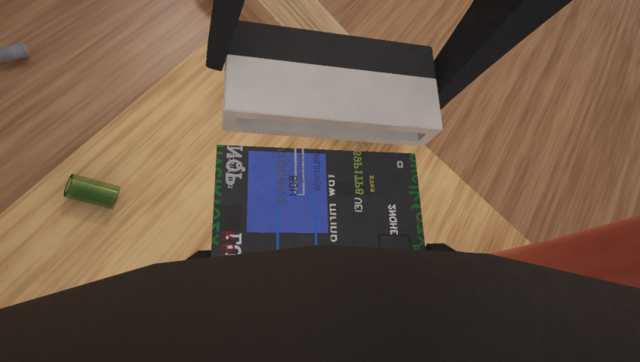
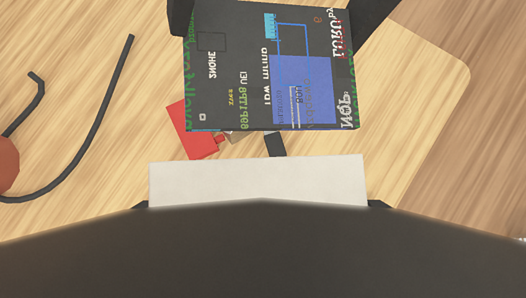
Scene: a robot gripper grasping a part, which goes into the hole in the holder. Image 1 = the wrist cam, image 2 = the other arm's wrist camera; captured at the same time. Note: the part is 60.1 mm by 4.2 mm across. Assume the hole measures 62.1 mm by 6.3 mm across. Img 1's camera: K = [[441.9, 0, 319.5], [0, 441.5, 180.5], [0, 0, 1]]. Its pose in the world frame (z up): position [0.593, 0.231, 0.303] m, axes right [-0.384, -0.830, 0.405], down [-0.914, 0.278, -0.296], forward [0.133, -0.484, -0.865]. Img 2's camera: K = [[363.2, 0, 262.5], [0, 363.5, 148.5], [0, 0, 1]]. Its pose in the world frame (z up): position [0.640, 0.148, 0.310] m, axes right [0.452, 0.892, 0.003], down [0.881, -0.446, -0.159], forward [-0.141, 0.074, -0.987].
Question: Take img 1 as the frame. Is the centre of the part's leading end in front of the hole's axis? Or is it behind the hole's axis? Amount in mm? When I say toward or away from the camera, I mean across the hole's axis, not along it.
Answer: In front, 6 mm

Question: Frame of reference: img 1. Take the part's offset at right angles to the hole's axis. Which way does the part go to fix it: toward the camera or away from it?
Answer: Away from the camera, 6 mm.
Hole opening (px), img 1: (334, 130)
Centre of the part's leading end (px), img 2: (276, 129)

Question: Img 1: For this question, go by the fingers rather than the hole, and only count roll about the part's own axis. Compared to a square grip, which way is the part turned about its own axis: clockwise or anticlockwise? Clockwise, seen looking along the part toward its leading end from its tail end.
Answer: Clockwise
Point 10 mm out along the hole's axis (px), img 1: (335, 159)

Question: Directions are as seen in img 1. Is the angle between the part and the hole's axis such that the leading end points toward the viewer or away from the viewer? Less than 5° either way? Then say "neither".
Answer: neither
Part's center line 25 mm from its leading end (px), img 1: (321, 232)
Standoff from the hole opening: 10 mm
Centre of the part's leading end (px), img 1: (318, 151)

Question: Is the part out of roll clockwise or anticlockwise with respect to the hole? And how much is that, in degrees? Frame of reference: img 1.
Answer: Anticlockwise, 3.8°

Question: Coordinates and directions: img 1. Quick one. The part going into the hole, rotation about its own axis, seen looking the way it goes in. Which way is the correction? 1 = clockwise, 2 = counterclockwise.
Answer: 1
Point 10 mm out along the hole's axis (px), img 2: (256, 131)
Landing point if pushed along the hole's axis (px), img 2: (278, 157)
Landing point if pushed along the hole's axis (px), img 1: (317, 123)
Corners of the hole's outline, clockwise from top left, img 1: (236, 117), (426, 133), (418, 141), (235, 126)
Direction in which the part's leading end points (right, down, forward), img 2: [0.06, 0.99, -0.14]
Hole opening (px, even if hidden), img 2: (257, 160)
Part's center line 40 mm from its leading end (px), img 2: (269, 18)

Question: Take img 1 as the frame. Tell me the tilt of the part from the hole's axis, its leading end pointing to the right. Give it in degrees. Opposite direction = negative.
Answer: 0.0

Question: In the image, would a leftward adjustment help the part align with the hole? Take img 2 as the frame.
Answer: Yes

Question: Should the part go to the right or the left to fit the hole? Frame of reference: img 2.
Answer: It should go to the left.
